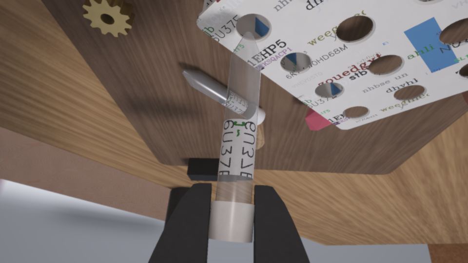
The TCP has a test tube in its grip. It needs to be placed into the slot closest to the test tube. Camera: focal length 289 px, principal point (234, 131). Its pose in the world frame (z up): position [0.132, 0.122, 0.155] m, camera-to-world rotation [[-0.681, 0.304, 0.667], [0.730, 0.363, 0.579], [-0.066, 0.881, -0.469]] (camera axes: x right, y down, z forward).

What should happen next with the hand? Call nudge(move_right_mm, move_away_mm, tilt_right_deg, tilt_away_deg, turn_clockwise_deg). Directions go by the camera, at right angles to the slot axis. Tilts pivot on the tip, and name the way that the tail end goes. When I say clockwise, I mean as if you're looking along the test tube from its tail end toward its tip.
nudge(1.8, 6.0, 2, -11, 0)
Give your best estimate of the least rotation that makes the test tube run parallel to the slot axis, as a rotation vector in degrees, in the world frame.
[6, -9, 0]
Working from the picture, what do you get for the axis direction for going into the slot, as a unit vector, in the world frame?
[0.00, 0.00, -1.00]
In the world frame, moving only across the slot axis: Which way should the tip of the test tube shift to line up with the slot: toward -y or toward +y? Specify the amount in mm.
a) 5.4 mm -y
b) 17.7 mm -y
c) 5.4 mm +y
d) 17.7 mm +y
c
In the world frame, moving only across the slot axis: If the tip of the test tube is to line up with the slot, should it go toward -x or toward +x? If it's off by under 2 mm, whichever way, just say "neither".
+x
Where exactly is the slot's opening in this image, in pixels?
(252, 29)
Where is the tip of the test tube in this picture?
(248, 34)
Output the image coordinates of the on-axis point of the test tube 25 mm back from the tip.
(244, 81)
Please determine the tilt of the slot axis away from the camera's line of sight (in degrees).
42
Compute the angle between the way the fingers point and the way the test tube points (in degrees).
11
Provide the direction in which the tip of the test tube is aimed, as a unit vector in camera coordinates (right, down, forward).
[0.09, -0.95, 0.29]
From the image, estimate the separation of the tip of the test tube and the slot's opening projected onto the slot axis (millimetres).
9.8
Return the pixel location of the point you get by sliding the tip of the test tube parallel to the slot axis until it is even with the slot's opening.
(249, 19)
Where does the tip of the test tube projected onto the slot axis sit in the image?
(251, 43)
